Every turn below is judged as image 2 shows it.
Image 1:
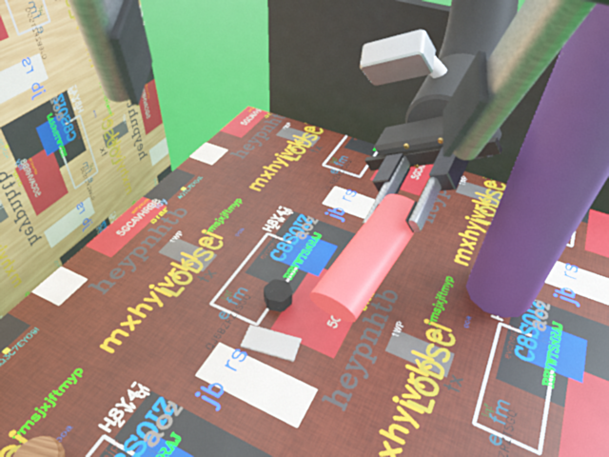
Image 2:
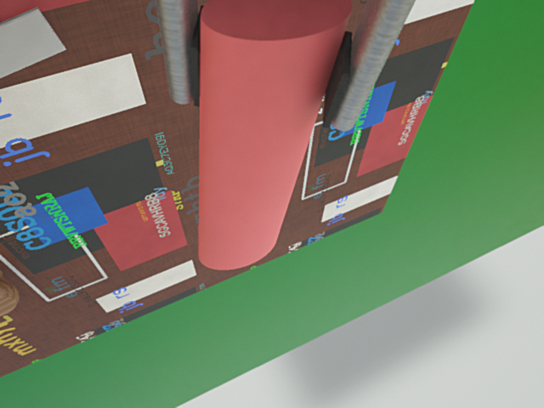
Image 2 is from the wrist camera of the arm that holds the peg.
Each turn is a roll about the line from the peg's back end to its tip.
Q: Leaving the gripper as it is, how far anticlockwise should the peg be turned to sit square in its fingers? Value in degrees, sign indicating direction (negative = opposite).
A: -31.5
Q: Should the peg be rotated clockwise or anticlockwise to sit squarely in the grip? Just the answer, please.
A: clockwise
